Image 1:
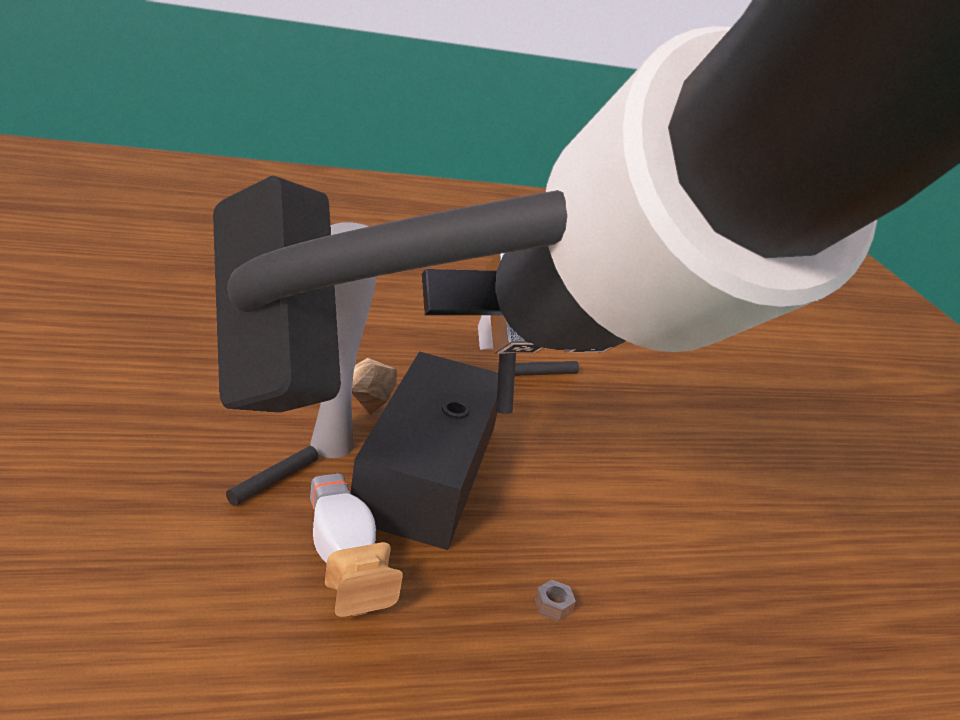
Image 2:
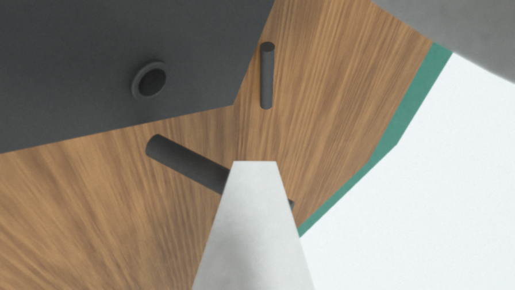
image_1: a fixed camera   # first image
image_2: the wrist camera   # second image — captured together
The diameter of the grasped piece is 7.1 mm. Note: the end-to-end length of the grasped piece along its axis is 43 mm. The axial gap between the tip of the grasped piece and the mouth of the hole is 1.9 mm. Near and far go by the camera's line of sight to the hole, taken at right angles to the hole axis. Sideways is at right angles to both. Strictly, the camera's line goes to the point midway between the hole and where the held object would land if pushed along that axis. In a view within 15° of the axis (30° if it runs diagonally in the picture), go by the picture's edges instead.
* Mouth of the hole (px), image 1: (456, 407)
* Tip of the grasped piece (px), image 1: (504, 411)
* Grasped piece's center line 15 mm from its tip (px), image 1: (506, 377)
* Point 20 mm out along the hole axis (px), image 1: (463, 368)
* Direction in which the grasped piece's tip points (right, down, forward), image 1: [-0.05, 0.95, 0.30]
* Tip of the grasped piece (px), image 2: (153, 145)
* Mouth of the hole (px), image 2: (153, 83)
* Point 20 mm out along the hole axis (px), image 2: (204, 129)
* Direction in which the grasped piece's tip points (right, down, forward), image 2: [-0.86, -0.40, 0.31]
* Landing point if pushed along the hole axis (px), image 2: (150, 141)
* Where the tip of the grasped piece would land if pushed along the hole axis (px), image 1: (503, 414)

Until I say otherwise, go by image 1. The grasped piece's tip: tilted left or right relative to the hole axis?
Right

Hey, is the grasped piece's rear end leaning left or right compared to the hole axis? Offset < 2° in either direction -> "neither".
Left

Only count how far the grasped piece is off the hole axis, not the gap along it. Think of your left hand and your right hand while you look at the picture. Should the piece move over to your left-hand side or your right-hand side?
It should move over to the left-hand side.

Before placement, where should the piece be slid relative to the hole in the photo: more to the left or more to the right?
It should be slid more to the left.

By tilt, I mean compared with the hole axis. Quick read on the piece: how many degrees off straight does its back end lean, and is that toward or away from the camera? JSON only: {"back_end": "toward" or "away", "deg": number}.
{"back_end": "away", "deg": 13}
